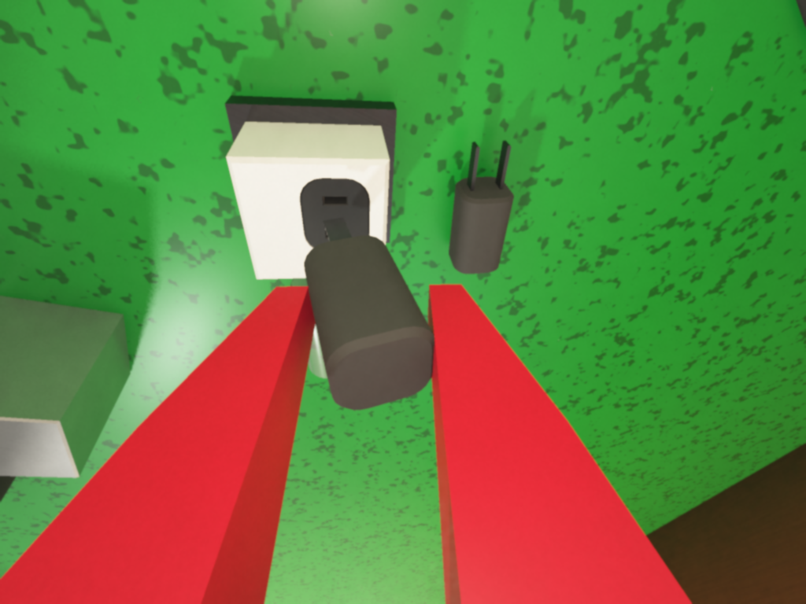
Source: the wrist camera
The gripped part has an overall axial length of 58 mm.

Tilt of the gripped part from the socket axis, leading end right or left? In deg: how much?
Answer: left, 10 degrees

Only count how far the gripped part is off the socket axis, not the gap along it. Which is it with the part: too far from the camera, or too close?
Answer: Too far from the camera, 1.4 mm.

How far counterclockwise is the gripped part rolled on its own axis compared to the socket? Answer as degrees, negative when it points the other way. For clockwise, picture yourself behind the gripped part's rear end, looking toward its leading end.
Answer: 5

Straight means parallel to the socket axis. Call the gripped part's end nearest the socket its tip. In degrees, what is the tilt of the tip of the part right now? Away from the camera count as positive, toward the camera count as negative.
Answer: +3°

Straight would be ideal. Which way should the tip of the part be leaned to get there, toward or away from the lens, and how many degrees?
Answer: Toward the lens, 3°

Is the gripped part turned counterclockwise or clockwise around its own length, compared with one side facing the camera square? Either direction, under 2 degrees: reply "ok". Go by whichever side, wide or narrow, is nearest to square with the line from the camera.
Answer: clockwise

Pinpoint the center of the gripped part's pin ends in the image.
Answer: (336, 238)

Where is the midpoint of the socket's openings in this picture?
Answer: (336, 218)

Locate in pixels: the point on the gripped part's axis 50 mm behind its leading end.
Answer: (376, 349)

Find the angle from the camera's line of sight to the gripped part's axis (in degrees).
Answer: 31 degrees

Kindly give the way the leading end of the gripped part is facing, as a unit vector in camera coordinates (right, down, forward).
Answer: [-0.31, -0.62, 0.72]

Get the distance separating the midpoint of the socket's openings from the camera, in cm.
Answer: 13.2 cm

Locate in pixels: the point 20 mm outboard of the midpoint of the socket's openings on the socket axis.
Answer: (336, 252)

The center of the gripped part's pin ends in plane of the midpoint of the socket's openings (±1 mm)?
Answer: no

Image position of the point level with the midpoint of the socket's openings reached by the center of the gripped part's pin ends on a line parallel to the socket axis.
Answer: (336, 221)

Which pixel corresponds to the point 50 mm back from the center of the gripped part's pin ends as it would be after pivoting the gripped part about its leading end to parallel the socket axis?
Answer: (335, 361)

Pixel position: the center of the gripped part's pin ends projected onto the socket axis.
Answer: (336, 234)

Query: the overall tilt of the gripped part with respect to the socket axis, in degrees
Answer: 11 degrees
